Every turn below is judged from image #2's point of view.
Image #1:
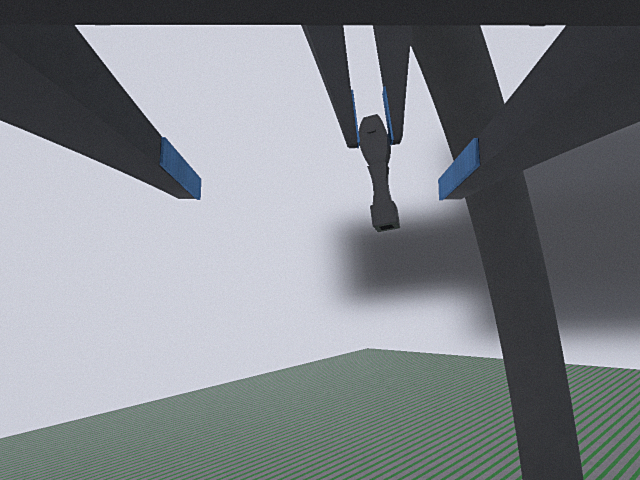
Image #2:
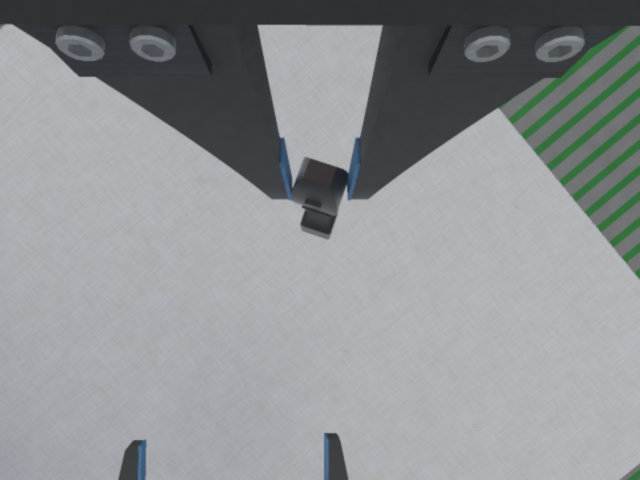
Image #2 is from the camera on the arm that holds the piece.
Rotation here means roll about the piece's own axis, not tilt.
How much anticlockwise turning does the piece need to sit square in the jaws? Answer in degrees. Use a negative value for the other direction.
19

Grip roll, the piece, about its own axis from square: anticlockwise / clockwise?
Clockwise
